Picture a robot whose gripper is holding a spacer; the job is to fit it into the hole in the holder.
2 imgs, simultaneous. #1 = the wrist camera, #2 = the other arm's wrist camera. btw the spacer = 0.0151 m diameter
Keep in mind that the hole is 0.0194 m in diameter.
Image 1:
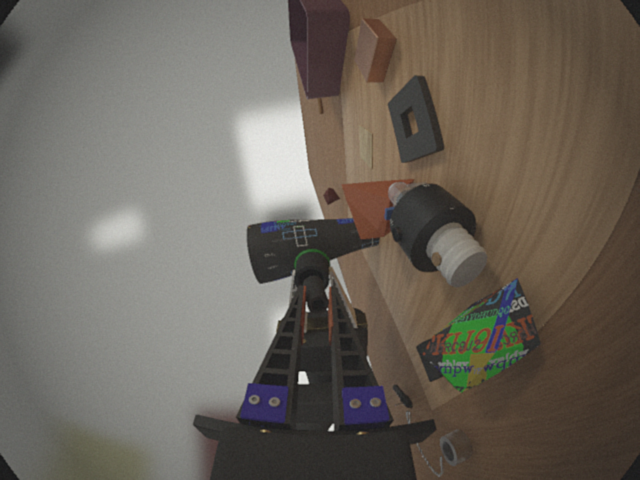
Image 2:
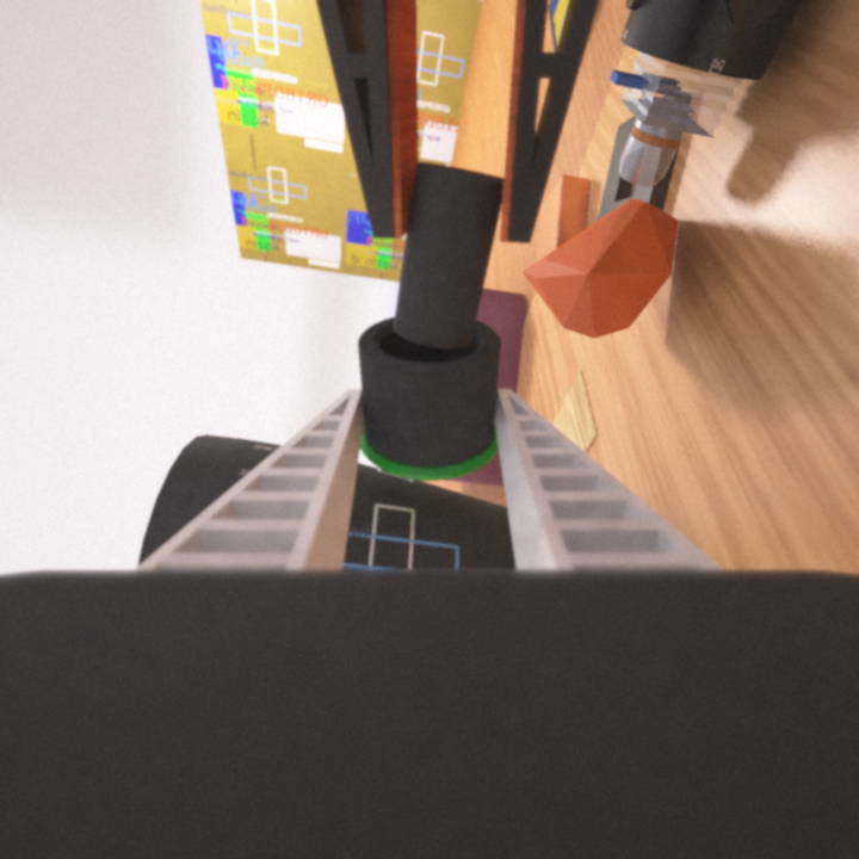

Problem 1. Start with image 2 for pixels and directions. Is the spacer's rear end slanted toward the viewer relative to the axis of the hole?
no

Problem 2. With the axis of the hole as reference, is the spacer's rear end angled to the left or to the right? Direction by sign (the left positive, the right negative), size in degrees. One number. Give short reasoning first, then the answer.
Tip at [432, 332]
20 mm back along its center line: [452, 221]
If it were straight, that would be at [432, 221]
The difference has a component of 20.2 px to the right
At about 5.89 px/mm, that's 20.2 / 5.89 = 3.4 mm
Its rear end leans asin(3.4 / 20) = 10° that way, so its tip points to the left
Answer: -10

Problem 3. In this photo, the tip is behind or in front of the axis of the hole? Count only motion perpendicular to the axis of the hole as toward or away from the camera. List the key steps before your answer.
Image 2: tip at [432, 332], hole at [429, 337]
Image 1: tip at [312, 284], hole at [311, 280]
Let g be the gap along the axis, d the offset away from image 2's camera, and s the offset to the right in image 2
s ≈ 0.7 mm
In image 2 it looks 0.9 mm out along the axis: 0.92 g + 0.4 d = 0.9
In image 1 it looks 2.7 mm out along the axis: 0.58 g - 0.8 d - 0.15 s = 2.7
Solving: g = 1.9 mm, d = -2.1 mm
Answer: in front

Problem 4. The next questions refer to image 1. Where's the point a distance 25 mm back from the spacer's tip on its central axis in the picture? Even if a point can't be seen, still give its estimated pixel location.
[317, 302]

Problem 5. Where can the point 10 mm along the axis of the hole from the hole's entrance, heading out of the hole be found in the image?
[311, 288]

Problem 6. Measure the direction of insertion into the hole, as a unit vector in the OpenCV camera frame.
[0.00, -0.43, 0.90]

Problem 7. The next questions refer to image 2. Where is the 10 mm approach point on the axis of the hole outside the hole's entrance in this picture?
[429, 287]

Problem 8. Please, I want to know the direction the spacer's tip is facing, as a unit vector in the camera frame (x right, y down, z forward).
[-0.17, 0.86, 0.48]

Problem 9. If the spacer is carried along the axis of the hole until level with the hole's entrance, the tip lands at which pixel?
[432, 342]

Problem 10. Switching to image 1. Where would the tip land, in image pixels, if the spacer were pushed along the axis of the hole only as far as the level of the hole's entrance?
[312, 282]

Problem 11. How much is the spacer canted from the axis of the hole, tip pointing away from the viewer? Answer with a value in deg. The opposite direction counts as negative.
6

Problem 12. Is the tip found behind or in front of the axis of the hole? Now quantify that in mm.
behind, 1.9 mm
